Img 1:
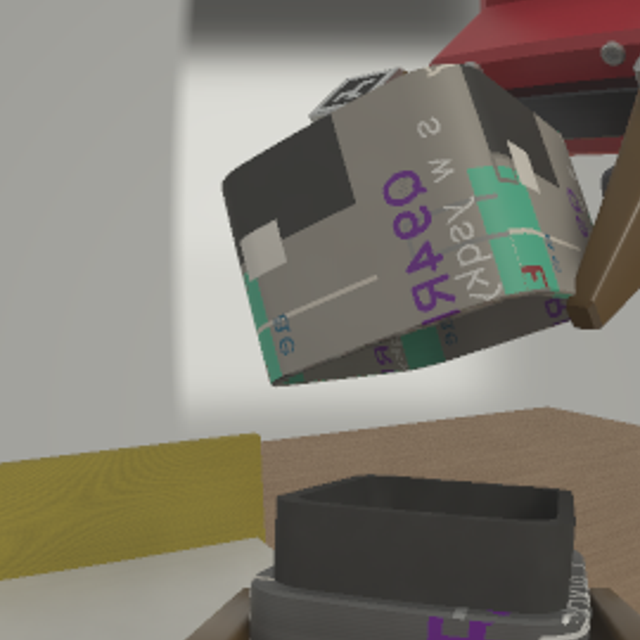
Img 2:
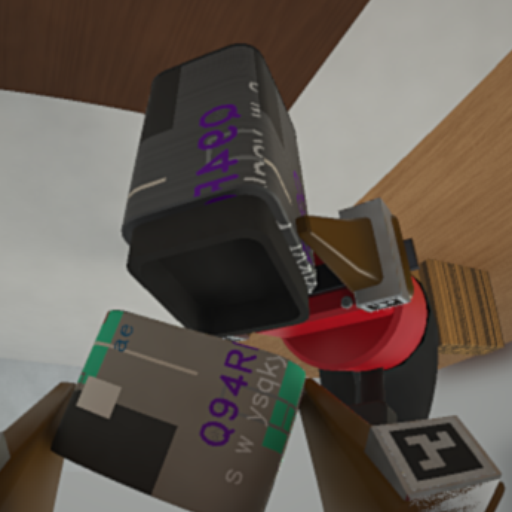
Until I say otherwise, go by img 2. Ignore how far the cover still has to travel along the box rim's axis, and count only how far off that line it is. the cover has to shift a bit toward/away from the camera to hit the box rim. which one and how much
away, 4.7 mm

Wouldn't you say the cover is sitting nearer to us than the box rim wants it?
Yes

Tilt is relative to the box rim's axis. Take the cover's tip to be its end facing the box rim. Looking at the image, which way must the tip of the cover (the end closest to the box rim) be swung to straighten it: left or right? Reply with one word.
left

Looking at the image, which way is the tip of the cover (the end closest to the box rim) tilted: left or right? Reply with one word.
right

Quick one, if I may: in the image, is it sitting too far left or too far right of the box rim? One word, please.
left

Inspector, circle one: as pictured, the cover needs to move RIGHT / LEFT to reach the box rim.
Right

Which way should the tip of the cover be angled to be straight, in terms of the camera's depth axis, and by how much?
Away from the camera, 10.2°

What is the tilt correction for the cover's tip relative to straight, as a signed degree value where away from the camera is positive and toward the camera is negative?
+10.2°

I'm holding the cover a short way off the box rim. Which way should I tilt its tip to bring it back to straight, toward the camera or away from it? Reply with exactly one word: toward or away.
away
